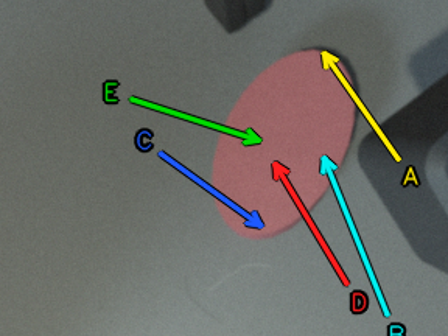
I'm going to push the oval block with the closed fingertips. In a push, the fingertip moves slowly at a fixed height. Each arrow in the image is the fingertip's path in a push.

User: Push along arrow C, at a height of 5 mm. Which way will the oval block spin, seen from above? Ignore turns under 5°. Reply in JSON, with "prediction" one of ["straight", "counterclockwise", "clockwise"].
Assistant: {"prediction": "counterclockwise"}
